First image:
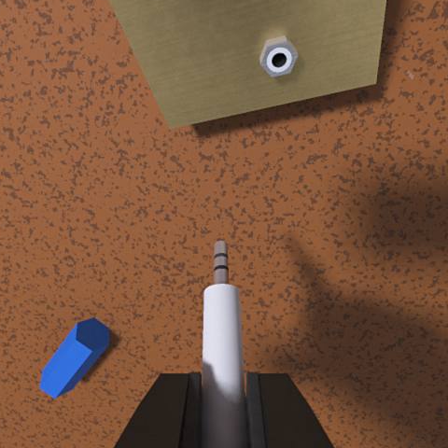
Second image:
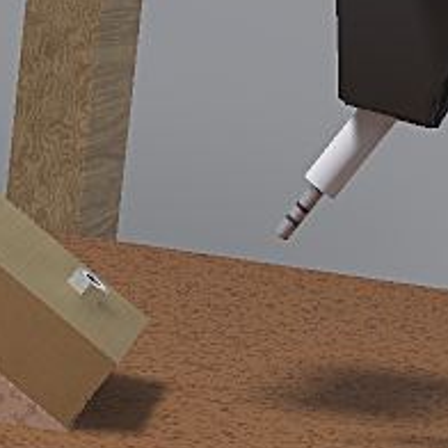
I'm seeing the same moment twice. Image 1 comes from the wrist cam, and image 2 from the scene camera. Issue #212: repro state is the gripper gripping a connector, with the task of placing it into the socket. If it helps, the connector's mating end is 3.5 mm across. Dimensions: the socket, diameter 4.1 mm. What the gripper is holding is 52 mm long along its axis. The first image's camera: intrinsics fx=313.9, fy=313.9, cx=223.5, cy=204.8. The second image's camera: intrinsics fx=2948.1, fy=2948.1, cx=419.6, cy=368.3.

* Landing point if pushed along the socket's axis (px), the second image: (168, 367)
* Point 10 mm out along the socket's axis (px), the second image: (121, 247)
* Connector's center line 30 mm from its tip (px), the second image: (364, 131)
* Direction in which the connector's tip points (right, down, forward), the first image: [-0.02, -0.75, 0.67]
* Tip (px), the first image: (221, 243)
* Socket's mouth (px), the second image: (93, 280)
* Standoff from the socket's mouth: 39 mm
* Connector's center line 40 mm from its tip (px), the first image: (224, 426)

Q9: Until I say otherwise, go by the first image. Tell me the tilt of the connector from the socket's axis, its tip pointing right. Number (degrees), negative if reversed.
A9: -1

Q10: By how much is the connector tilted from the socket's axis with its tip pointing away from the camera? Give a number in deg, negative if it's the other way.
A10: 2

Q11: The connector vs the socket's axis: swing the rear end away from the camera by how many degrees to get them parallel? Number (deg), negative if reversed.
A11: 2
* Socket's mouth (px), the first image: (279, 60)

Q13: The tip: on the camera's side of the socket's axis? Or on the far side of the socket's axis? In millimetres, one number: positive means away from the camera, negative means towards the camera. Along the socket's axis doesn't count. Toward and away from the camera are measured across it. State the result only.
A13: 28

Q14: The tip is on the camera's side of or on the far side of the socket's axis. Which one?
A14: Far side
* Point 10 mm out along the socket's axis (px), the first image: (283, 79)
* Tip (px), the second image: (279, 236)
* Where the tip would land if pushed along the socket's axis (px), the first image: (221, 147)

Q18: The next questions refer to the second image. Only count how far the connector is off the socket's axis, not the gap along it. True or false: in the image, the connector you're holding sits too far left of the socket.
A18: False

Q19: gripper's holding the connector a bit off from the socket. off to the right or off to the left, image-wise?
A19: to the right
